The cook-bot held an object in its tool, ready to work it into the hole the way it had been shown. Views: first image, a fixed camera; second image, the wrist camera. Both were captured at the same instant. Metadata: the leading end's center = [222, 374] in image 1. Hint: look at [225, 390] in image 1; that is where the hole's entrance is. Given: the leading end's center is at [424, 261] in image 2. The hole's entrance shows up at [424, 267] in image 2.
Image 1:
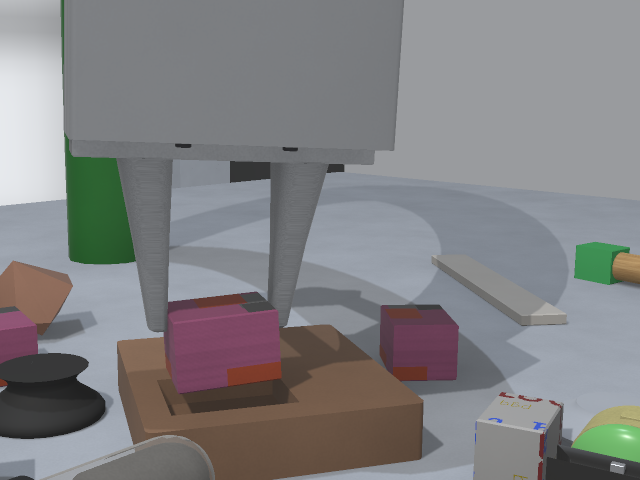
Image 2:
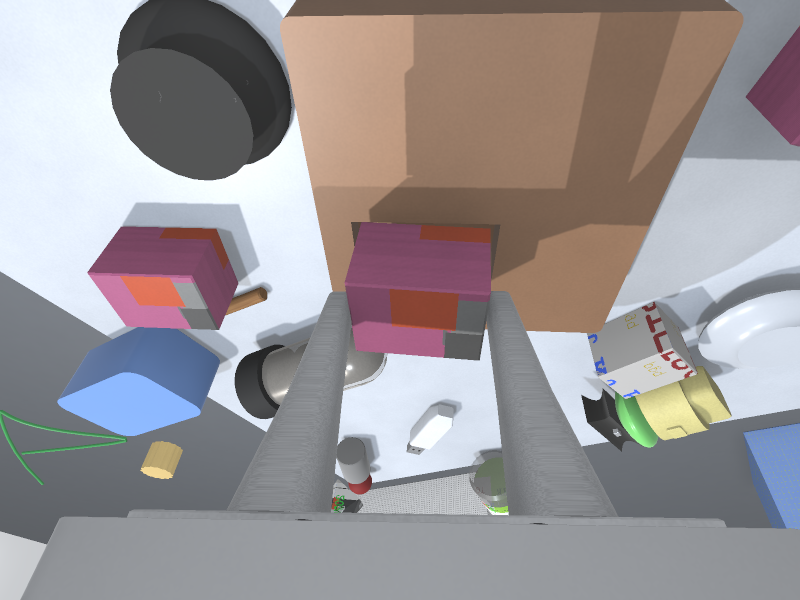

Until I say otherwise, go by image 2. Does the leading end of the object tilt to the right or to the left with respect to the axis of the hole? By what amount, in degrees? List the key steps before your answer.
Leading end at [424, 261]
20 mm back along its center line: [418, 312]
If it were straight, that would be at [422, 312]
The difference has a component of 4.0 px to the left
At about 3.76 px/mm, that's 4.0 / 3.76 = 1.1 mm
Its rear end leans asin(1.1 / 20) = 3° that way, so its leading end points to the right
Answer: right, 3°
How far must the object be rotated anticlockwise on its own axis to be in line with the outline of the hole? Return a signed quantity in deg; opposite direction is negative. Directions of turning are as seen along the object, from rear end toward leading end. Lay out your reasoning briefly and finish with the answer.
Across its leading end, its midline runs from [368, 257] to [482, 264]
Matched to the hole, that would run from [368, 257] to [482, 264]
So it's rolled about 0°
Answer: 0
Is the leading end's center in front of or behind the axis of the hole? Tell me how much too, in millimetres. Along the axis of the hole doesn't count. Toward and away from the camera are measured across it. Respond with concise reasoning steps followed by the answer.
Image 2: leading end at [424, 261], hole at [424, 267]
Image 1: leading end at [222, 374], hole at [225, 390]
Let g be the gap along the axis, d the offset away from image 2's camera, and s the offset to the right in image 2
s ≈ 0.0 mm
In image 2 it looks -1.9 mm out along the axis: 0.69 g + 0.72 d = -1.9
In image 1 it looks 5.7 mm out along the axis: 0.94 g - 0.34 d + 0.06 s = 5.7
Solving: g = 3.8 mm, d = -6.3 mm
Answer: in front, 6.3 mm
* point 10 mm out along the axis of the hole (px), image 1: [225, 362]
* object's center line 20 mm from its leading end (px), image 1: [218, 318]
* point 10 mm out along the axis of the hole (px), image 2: [423, 291]
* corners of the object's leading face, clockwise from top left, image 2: [364, 222], [487, 228], [478, 295], [371, 288]
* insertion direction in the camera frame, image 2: [0.07, -0.74, 0.67]
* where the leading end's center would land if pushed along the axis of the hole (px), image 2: [425, 252]
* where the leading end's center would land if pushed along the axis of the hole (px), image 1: [222, 384]
